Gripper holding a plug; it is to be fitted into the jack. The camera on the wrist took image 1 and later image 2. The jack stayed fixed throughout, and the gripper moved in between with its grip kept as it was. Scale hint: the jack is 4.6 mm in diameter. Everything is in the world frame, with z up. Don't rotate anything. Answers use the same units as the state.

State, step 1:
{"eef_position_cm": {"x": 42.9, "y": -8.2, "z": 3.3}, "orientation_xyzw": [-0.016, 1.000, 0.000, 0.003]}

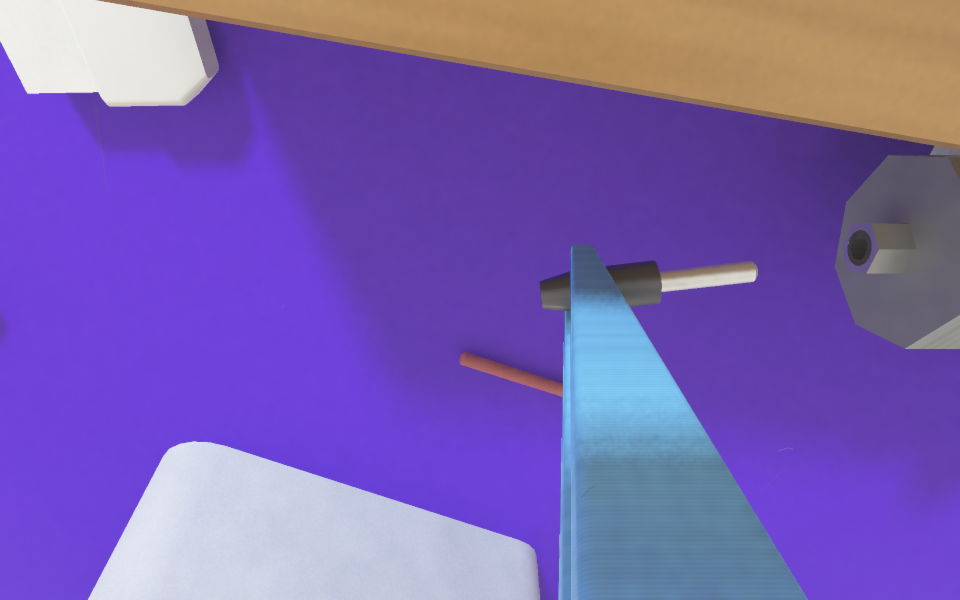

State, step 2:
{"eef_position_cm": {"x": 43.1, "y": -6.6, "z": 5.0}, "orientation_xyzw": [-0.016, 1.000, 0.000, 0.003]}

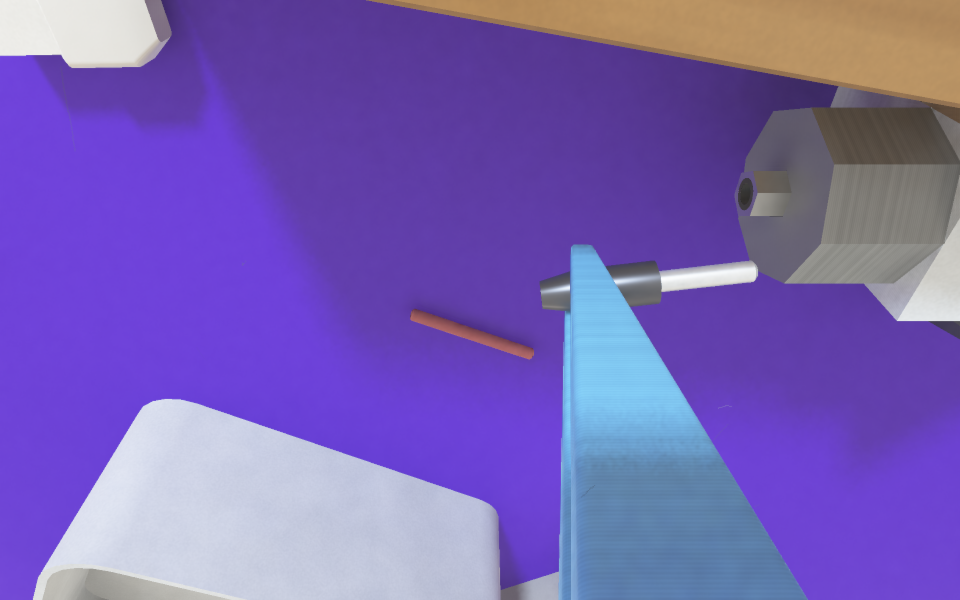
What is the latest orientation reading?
[-0.016, 1.000, 0.000, 0.003]
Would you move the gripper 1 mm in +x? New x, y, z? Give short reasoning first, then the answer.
Now at {"x": 43.1, "y": -6.6, "z": 5.0}
Move by {"x": 0.1, "y": 0.0, "z": 0.0}
x: 43.1 + 0.1 = 43.2
y: -6.6 + 0.0 = -6.6
z: 5.0 + 0.0 = 5.0
Answer: {"x": 43.2, "y": -6.6, "z": 5.0}
